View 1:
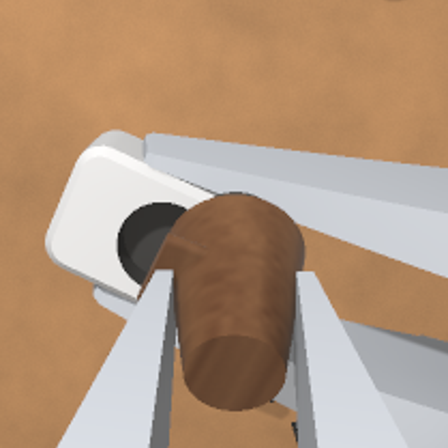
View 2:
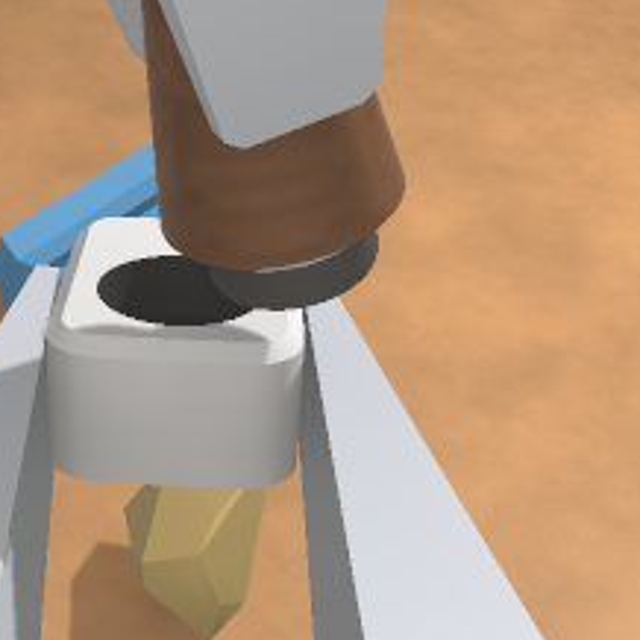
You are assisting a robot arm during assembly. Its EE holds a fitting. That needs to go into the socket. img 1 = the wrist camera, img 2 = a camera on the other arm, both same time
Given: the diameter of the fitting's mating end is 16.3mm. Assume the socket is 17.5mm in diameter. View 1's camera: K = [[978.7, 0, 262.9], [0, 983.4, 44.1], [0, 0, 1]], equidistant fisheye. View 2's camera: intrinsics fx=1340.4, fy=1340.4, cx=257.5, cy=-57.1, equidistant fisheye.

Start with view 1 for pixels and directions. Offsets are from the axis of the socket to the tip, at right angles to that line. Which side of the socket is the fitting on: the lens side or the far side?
the lens side

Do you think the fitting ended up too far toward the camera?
Yes

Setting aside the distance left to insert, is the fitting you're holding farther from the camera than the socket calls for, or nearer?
Nearer

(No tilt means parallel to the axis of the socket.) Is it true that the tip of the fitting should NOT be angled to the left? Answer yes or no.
yes

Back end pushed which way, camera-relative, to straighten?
Toward the camera.

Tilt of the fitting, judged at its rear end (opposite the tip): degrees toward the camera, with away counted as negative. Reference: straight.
-14°

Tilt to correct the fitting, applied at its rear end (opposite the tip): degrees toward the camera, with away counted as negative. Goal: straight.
14°

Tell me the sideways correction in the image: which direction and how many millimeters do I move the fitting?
Left, 11 mm

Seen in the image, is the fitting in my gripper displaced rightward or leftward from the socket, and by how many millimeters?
Rightward, 11 mm
